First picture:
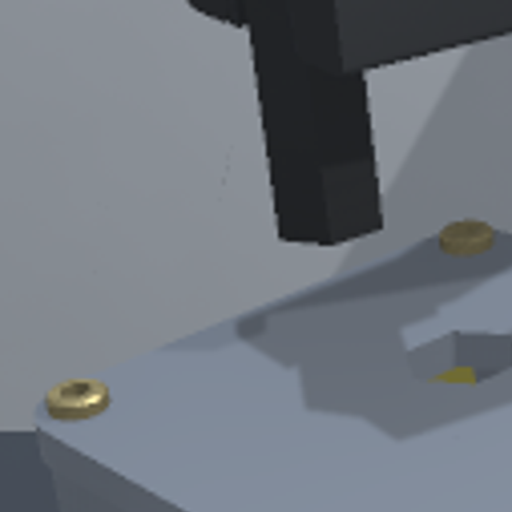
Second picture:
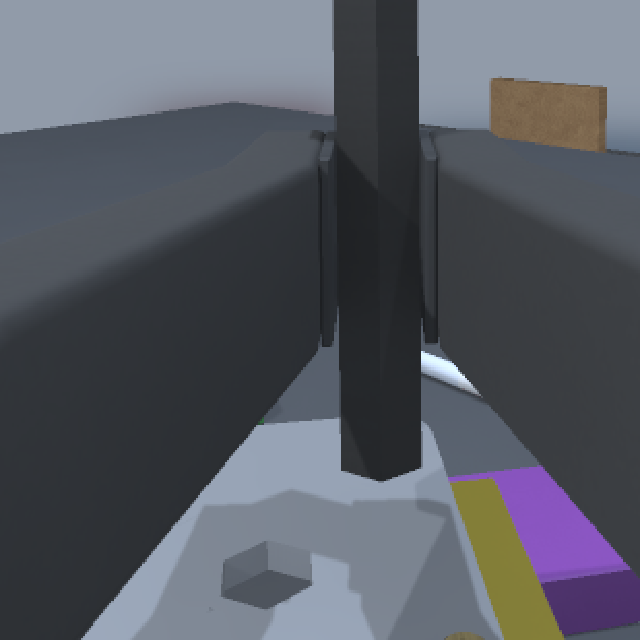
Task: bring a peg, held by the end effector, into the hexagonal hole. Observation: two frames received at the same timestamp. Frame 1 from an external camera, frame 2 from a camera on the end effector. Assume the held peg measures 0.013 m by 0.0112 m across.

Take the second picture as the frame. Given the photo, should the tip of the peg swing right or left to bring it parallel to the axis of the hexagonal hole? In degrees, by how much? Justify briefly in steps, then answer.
Tip at [381, 455]
50 mm back along its center line: [377, 106]
If it were straight, that would be at [378, 106]
The difference has a component of 1.1 px left
At about 7.27 px/mm, that's 1.1 / 7.27 = 0.2 mm
Its rear end leans asin(0.2 / 50) = 0° that way
Final answer: 0 deg

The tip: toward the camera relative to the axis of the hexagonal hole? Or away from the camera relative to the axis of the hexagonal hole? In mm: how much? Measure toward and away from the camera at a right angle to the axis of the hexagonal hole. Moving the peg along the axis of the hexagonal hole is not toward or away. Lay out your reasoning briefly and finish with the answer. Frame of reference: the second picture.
The second picture: tip at [381, 455], hexagonal hole at [267, 572]
The first picture: tip at [330, 222], hexagonal hole at [463, 357]
Let g be the gap along the axis, d the offset away from the second picture's camera, and s the offset to the right in the second picture
s ≈ 16.0 mm
In the second picture it looks 12.4 mm out along the axis: 0.81 g + 0.58 d - 0.04 s = 12.4
In the first picture it looks 16.2 mm out along the axis: 0.9 g - 0.25 d + 0.36 s = 16.2
Solving: g = 12.9 mm, d = 4.5 mm
Final answer: away, 4.5 mm

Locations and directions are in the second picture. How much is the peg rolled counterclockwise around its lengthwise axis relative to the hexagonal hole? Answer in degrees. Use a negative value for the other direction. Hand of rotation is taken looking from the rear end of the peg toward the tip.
-7
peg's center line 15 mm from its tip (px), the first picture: [313, 94]
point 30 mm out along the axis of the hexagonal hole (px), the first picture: [435, 97]
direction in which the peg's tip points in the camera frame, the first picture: [0.05, 0.89, 0.46]
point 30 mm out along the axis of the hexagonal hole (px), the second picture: [262, 359]
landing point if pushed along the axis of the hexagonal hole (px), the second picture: [382, 541]
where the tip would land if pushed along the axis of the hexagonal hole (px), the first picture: [344, 328]
